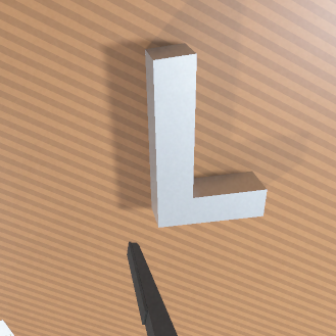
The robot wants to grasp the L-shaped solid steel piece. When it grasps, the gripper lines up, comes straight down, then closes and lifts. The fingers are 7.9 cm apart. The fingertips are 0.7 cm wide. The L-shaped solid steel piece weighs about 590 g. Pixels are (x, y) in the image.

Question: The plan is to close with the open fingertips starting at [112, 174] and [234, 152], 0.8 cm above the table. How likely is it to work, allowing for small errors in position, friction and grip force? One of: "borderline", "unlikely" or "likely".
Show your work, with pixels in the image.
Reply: Way in: clear.
The fingers overlap it by 1.2 cm from their tips.
Width at the pads: 2.3 cm
Once gripped, the pads press on it head-on.
Weight: about 590 g
Center of mass: [185, 159], 1.0 cm horizontally from the middle of where it's gripped
The pads can hold that.
Answer: likely
